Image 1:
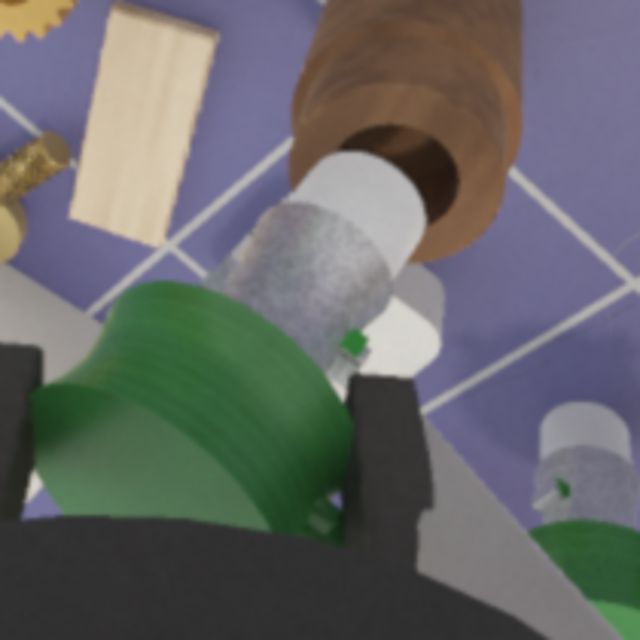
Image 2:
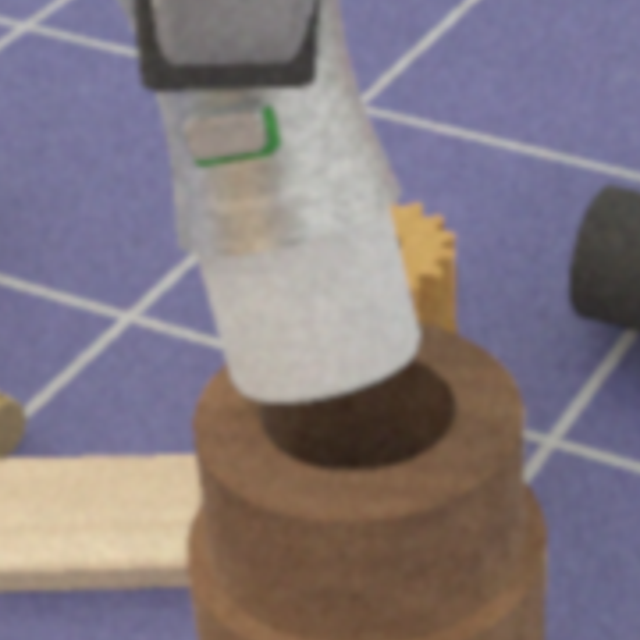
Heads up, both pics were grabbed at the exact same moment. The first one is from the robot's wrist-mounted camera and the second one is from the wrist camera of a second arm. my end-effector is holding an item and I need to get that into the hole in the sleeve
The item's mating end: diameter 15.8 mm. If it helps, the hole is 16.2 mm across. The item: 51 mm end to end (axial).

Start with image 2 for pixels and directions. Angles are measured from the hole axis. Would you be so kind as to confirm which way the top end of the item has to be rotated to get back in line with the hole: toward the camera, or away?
Toward
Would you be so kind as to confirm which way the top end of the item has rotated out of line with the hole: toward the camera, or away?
Away
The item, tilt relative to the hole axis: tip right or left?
Right
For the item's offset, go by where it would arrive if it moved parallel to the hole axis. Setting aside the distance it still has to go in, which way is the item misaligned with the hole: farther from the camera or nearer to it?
Farther
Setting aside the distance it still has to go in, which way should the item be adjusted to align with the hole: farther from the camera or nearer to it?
Nearer
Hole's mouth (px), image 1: (393, 179)
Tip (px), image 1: (368, 201)
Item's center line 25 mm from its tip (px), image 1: (272, 330)
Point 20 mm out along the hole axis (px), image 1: (376, 274)
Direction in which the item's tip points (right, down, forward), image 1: [0.55, -0.53, 0.64]
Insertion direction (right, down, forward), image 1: [0.27, -0.49, 0.83]
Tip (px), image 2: (328, 363)
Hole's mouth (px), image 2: (358, 409)
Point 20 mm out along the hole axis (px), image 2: (344, 202)
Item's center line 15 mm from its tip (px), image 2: (283, 190)
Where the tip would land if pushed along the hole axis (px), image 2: (330, 393)
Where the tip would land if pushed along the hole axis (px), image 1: (370, 188)
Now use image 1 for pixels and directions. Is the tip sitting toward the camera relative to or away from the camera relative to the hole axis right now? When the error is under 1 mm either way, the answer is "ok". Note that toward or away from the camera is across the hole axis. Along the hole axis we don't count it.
Away
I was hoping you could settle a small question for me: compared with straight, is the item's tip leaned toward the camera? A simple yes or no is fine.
Yes
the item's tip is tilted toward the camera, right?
yes
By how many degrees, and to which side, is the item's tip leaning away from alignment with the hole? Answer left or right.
17 degrees, right
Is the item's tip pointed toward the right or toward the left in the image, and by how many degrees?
Toward the right, 17°
